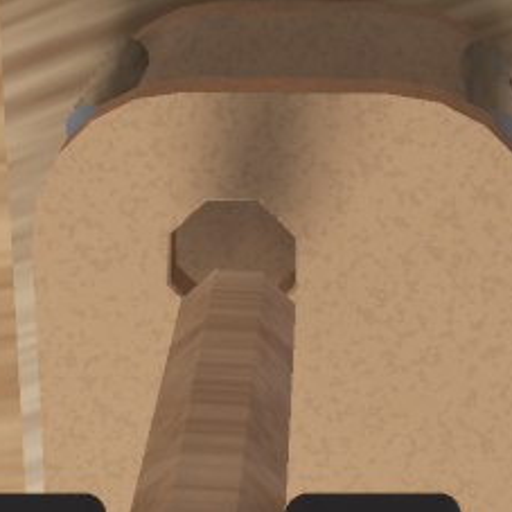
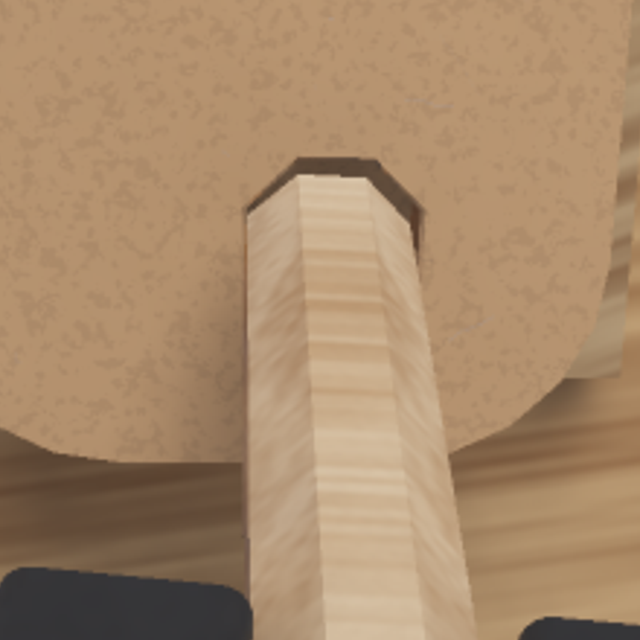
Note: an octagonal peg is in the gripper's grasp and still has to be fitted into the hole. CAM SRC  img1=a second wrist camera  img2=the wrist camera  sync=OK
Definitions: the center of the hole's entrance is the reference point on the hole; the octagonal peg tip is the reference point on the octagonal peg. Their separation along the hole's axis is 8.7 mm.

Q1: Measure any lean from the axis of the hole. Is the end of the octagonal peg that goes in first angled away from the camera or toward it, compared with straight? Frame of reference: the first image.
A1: away
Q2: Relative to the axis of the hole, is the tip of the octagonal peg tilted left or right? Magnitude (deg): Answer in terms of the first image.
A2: Left, 1°
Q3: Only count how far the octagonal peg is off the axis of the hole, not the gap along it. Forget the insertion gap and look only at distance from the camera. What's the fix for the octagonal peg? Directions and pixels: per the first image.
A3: Move it toward the camera.
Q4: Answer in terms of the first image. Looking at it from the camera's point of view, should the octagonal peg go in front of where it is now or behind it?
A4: front
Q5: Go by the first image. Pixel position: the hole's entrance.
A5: (232, 261)
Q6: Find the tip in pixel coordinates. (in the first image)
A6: (237, 323)
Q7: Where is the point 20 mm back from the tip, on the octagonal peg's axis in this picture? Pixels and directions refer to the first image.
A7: (227, 397)
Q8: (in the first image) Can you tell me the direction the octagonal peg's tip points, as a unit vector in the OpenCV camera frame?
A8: [0.11, -0.36, 0.93]
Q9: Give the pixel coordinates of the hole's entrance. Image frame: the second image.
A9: (332, 244)
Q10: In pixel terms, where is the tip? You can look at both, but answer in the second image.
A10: (325, 247)
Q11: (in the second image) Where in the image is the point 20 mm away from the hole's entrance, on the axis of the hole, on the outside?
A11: (356, 356)
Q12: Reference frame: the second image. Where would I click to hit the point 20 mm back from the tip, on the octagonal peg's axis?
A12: (337, 387)
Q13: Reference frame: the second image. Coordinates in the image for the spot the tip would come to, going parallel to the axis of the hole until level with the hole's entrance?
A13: (316, 203)
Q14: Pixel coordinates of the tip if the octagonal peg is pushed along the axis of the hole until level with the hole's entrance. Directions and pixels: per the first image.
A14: (244, 290)
